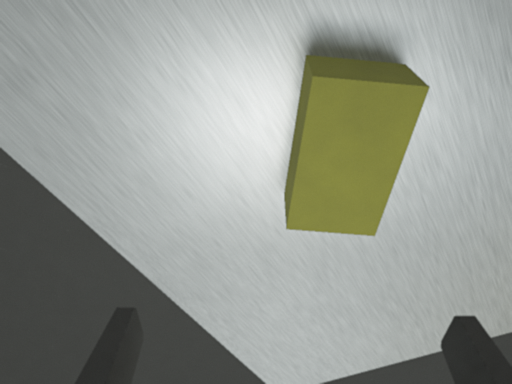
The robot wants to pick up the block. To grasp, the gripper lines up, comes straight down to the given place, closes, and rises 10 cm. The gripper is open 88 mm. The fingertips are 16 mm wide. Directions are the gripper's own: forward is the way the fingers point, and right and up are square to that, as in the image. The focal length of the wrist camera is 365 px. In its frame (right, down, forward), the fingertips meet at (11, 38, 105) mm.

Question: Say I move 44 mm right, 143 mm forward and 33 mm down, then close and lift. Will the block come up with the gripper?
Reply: Yes

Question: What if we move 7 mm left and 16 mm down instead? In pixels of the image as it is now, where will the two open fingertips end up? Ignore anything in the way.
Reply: (126, 352) and (407, 359)

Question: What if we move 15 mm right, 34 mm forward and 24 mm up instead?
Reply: (203, 185) and (475, 191)
